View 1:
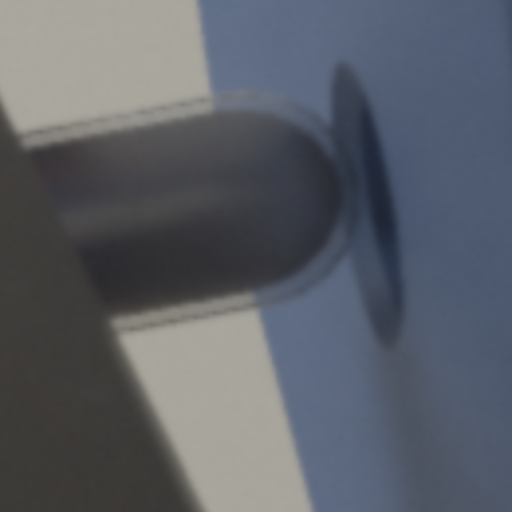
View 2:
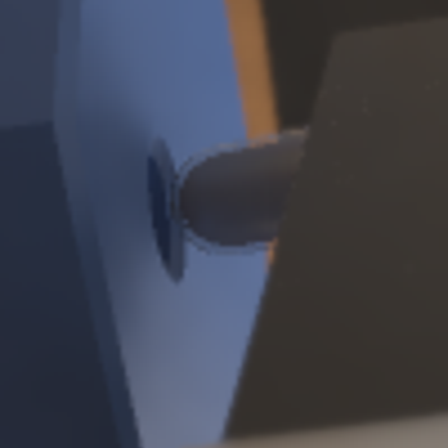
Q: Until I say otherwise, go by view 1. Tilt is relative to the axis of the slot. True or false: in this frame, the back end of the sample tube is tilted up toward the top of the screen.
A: False

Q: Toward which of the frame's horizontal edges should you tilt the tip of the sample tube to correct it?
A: Toward the bottom edge

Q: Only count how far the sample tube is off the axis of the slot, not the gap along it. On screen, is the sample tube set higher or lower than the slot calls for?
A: higher

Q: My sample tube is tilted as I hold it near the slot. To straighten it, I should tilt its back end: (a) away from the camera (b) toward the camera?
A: b

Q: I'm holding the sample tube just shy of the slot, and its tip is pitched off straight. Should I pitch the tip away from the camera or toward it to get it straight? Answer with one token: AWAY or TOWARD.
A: AWAY
